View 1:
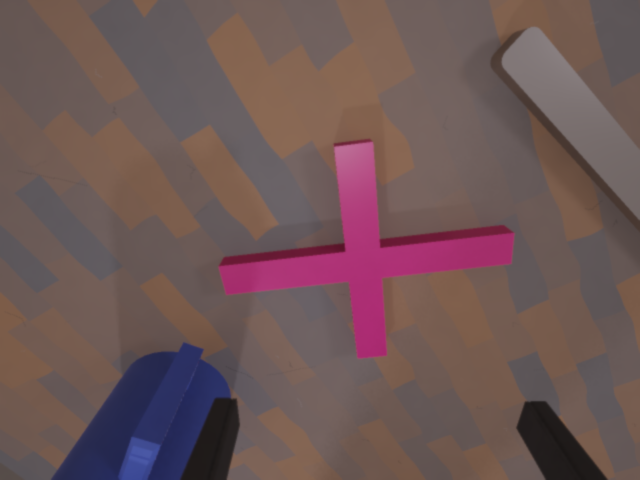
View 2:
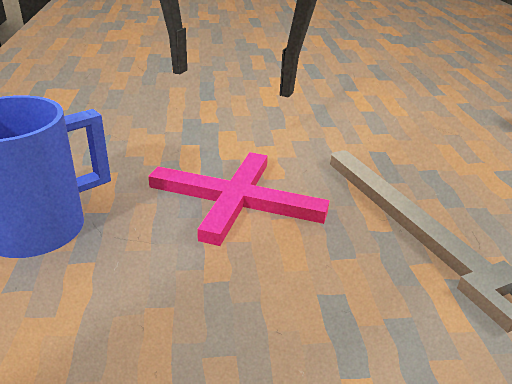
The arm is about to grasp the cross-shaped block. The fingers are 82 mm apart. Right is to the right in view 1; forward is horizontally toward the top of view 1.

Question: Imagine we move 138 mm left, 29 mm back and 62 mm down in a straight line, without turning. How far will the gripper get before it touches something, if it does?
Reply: All the way
